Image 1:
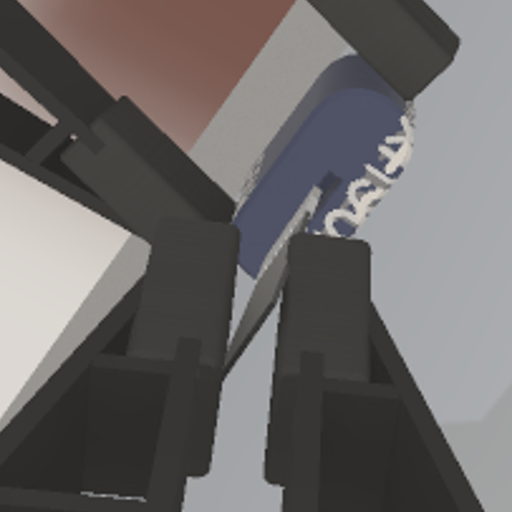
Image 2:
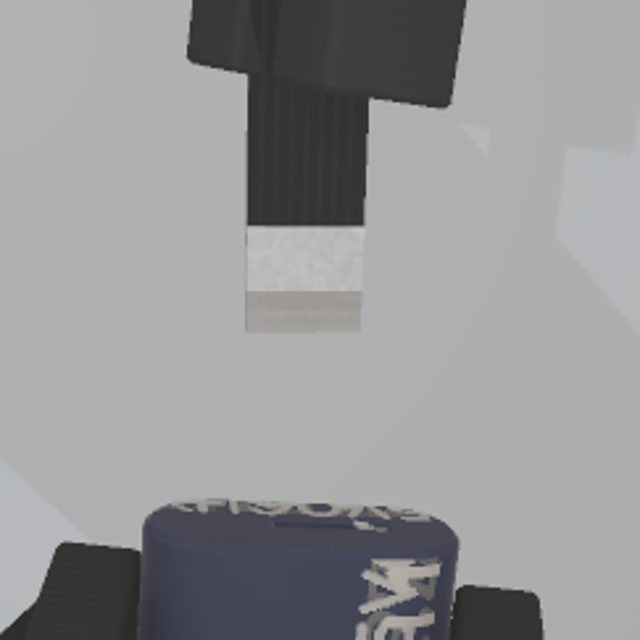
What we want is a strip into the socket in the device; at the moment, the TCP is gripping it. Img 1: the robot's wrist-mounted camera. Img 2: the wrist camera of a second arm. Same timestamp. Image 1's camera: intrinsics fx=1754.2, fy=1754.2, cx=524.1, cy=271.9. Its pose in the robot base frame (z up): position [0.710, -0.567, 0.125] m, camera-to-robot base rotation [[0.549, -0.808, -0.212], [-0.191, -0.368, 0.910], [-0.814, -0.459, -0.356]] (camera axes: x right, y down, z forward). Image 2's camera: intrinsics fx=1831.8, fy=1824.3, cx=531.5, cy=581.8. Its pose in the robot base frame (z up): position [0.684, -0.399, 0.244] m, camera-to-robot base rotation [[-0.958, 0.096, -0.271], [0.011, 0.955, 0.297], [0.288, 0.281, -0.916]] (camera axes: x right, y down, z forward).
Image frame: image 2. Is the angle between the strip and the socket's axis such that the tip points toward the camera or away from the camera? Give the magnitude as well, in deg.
away, 6 degrees

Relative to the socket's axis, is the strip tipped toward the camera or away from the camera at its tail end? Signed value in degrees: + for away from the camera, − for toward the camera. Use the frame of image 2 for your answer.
-6

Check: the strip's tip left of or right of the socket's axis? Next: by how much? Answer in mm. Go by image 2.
left, 4.4 mm

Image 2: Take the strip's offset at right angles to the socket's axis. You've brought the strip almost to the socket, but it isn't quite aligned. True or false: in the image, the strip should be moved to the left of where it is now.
False

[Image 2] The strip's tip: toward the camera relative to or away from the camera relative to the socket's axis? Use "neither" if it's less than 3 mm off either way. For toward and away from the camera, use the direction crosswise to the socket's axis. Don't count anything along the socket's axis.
toward

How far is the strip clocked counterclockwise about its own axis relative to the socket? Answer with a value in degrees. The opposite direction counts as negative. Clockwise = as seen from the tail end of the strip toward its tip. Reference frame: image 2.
2

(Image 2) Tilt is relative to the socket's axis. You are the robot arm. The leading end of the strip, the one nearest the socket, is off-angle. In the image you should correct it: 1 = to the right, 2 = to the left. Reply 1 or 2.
2

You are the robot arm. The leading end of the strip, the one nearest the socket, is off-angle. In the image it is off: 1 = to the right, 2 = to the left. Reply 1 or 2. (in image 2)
1

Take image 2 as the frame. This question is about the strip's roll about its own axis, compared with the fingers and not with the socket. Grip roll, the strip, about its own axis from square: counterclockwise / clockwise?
clockwise

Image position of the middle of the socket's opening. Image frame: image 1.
(310,210)

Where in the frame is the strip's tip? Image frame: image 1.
(293,223)

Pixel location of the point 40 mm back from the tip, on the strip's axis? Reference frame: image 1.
(246,339)

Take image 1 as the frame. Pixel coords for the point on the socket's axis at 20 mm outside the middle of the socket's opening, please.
(298,272)

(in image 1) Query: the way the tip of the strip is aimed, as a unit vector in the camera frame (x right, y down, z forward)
[-0.01, -0.31, 0.95]

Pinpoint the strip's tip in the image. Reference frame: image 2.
(302,330)

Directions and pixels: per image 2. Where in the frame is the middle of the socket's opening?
(332,524)

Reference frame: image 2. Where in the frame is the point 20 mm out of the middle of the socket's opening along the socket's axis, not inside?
(350,328)

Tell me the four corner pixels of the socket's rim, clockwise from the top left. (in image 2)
(273,519), (387,523), (390,529), (275,525)

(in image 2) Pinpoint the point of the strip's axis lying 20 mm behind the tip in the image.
(308,114)

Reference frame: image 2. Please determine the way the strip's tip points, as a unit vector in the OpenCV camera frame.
[-0.08, 0.89, 0.45]

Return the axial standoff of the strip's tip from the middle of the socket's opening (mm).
20.5 mm

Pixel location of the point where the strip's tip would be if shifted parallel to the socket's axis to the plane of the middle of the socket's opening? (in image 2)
(285,537)

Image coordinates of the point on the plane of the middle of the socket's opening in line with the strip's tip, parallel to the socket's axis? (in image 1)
(306,163)

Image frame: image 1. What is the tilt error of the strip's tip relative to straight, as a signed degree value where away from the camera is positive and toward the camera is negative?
+6°

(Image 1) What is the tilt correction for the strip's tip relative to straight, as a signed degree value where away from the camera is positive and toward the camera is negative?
-6°

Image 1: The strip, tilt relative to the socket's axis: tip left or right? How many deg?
right, 3 degrees

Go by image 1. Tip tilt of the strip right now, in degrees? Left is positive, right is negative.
-3°
